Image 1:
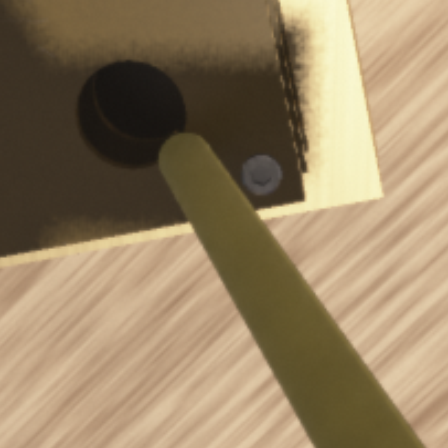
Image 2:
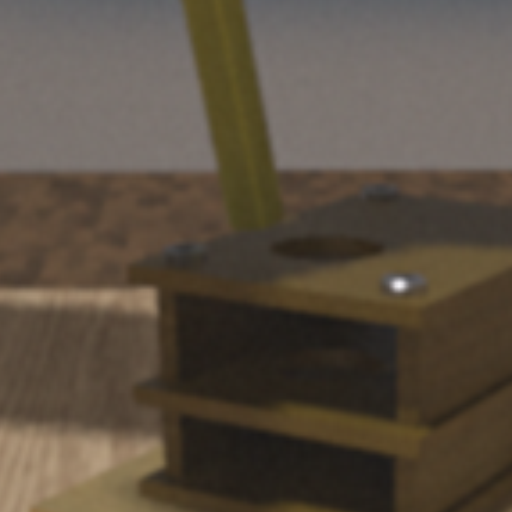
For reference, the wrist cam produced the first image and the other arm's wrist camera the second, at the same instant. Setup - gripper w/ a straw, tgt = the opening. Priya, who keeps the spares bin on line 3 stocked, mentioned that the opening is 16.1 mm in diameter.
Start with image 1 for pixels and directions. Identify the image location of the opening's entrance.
[130, 115]
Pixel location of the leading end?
[185, 159]
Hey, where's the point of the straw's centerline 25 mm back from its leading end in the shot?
[215, 206]
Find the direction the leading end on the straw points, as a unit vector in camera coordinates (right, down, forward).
[-0.23, -0.26, 0.94]
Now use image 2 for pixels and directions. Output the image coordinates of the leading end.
[257, 219]
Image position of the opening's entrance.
[327, 248]
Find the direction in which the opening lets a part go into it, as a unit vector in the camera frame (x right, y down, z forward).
[-0.01, 0.92, 0.39]
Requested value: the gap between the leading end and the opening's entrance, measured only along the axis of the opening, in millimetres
4.4
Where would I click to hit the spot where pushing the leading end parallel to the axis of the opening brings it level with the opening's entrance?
[257, 251]
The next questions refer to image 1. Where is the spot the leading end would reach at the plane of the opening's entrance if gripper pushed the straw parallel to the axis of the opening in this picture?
[188, 151]
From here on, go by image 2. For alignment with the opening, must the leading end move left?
no
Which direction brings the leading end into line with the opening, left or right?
right
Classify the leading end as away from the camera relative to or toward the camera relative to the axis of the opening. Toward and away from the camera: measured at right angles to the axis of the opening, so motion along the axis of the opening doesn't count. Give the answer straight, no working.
toward
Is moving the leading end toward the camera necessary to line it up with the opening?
no
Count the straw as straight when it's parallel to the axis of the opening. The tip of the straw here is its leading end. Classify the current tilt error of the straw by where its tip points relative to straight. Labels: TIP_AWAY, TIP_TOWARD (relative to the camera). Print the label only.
TIP_AWAY
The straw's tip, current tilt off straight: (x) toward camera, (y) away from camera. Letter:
y
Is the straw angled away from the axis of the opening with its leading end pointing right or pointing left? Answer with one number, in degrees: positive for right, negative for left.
10
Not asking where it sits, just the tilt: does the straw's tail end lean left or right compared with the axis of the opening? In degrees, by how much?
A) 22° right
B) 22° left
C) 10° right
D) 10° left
D
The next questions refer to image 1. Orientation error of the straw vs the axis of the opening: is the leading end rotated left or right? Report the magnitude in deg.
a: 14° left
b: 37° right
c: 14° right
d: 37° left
a
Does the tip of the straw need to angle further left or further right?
Further right
